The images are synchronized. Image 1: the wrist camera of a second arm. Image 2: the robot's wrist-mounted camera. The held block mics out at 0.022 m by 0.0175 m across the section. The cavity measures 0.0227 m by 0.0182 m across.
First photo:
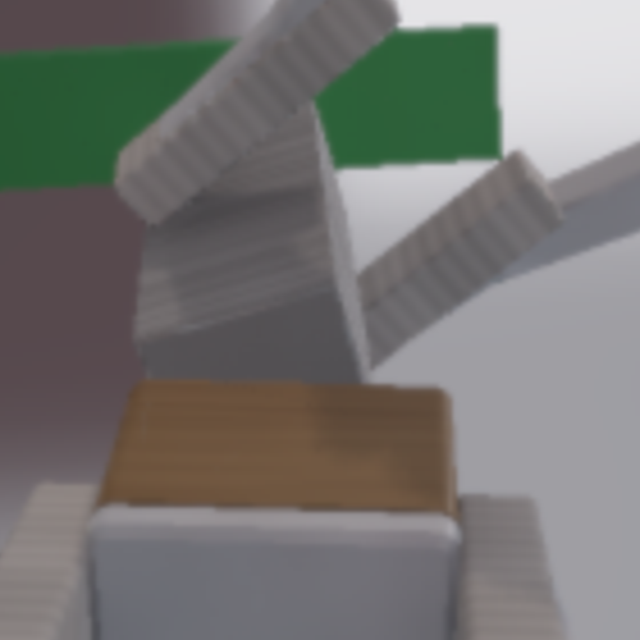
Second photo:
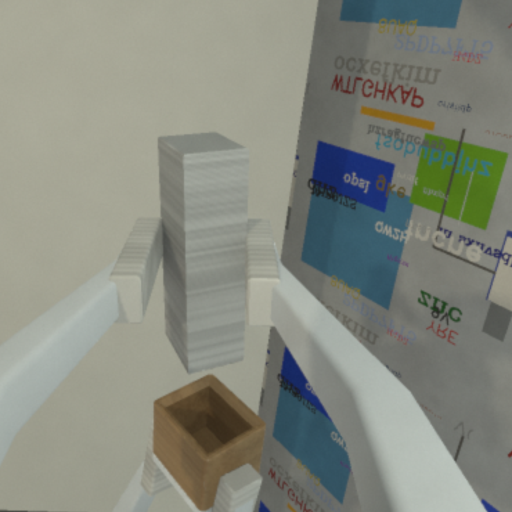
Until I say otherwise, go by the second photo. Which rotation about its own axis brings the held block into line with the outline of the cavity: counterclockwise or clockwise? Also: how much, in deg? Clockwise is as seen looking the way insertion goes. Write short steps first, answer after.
Across its leading end, its midline runs from (177, 353) to (227, 342)
Matched to the cavity, that would run from (181, 357) to (223, 338)
So it's rolled about 16° clockwise
=> Counterclockwise, 16 degrees
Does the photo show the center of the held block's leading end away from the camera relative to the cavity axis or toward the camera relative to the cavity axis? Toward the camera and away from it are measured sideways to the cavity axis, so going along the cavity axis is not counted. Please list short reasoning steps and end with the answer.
The second photo: leading end at (203, 347), cavity at (209, 412)
The first photo: leading end at (259, 386), cavity at (291, 500)
Let g be the gap along the axis, d the offset away from the second photo's camera, and s the offset to the right in the second photo
s ≈ -3.4 mm
In the second photo it looks 18.7 mm out along the axis: 0.71 g + 0.71 d + 0.01 s = 18.7
In the first photo it looks 11.6 mm out along the axis: 0.5 g - 0.62 d - 0.6 s = 11.6
Solving: g = 23.1 mm, d = 3.2 mm
=> Away
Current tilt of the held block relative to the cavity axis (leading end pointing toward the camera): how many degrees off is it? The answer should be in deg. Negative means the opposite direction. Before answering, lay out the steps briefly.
Leading end at (203, 347)
50 mm back along its center line: (201, 194)
If it were straight, that would be at (213, 198)
The difference has a component of 4.1 px away from the camera
At about 1.4 px/mm, that's 4.1 / 1.4 = 2.9 mm
Its back end leans asin(2.9 / 50) = 3° that way, so its leading end points toward the camera
=> 3
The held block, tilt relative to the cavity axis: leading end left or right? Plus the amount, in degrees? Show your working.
Leading end at (203, 347)
50 mm back along its center line: (201, 194)
If it were straight, that would be at (213, 198)
The difference has a component of 12.2 px left
At about 3.69 px/mm, that's 12.2 / 3.69 = 3.3 mm
Its back end leans asin(3.3 / 50) = 4° that way, so its leading end points right
=> Right, 4 degrees
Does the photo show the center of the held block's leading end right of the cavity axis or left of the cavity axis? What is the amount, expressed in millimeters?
Left, 3.4 mm
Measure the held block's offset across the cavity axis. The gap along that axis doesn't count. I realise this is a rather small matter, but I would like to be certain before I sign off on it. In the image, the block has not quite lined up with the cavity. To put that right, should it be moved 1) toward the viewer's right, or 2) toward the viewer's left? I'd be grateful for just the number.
1
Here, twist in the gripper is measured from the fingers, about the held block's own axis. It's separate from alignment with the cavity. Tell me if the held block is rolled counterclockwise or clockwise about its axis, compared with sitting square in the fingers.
Counterclockwise
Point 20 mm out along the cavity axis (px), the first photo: (302, 404)
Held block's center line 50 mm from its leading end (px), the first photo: (253, 211)
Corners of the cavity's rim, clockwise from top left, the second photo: (165, 402), (209, 381), (253, 422), (208, 449)
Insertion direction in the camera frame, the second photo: [-0.06, 0.90, 0.43]
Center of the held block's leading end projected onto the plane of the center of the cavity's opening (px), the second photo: (199, 404)
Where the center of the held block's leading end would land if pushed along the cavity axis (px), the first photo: (241, 494)
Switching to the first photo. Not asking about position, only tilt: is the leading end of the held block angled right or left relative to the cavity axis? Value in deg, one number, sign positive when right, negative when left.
5
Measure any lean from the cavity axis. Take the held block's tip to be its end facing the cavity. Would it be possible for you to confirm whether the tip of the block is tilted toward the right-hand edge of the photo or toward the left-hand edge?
It is tilted toward the right-hand edge.
